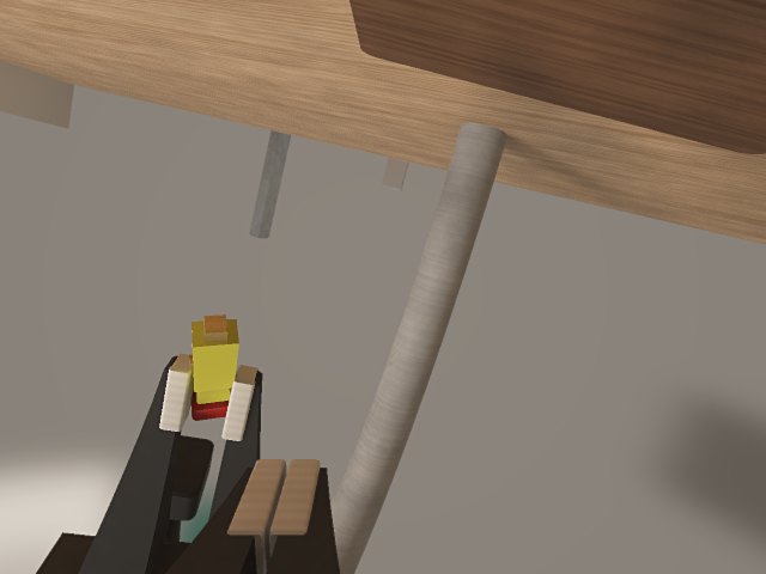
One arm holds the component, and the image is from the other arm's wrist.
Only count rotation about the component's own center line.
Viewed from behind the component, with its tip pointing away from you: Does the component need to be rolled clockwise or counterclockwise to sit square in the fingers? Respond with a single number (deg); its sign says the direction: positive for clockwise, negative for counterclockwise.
-19

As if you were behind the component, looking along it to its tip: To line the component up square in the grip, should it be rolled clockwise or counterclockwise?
counterclockwise
